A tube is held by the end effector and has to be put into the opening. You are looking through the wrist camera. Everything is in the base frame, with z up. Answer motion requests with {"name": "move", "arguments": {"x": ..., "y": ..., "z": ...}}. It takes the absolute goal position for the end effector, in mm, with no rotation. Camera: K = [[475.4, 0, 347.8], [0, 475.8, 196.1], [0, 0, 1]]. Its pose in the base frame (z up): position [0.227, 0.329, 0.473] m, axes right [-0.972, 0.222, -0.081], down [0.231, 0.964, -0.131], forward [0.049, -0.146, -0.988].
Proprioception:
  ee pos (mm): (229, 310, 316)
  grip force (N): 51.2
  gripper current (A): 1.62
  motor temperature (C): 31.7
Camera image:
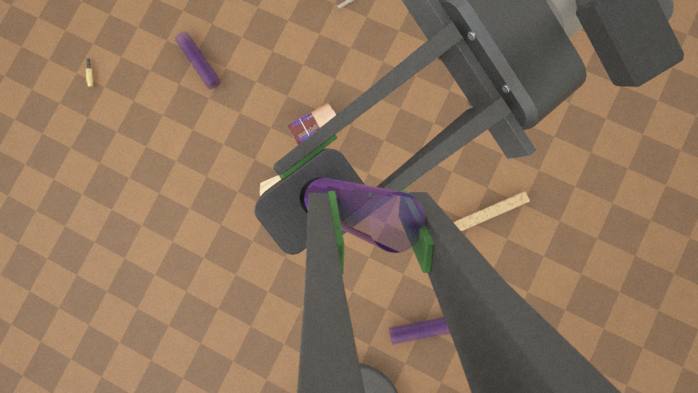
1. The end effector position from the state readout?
(229, 310, 316)
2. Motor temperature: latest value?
31.7 C
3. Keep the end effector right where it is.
{"name": "move", "arguments": {"x": 229, "y": 310, "z": 316}}
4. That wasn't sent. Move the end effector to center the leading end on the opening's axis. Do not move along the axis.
{"name": "move", "arguments": {"x": 230, "y": 313, "z": 315}}
